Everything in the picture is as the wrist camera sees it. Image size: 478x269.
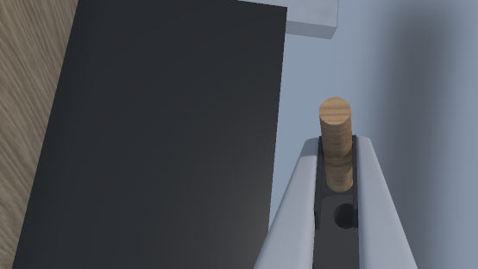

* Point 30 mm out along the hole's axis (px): (343, 170)
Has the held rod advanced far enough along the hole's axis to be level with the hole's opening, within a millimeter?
No
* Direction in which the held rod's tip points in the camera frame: [-0.01, 0.62, 0.79]
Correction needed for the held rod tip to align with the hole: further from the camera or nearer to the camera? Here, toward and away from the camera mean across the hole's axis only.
Further
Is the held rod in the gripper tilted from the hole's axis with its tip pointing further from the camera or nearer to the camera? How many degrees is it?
0°
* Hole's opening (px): (346, 215)
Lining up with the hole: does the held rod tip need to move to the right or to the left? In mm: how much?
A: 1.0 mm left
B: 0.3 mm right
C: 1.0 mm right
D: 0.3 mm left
C
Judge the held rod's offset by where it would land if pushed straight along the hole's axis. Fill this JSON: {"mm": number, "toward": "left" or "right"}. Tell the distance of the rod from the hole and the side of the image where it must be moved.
{"mm": 1.0, "toward": "right"}
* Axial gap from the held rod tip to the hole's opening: 28.1 mm
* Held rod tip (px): (340, 179)
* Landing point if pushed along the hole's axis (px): (343, 221)
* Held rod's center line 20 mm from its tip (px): (337, 142)
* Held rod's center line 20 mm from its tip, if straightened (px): (337, 142)
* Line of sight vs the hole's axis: 22°
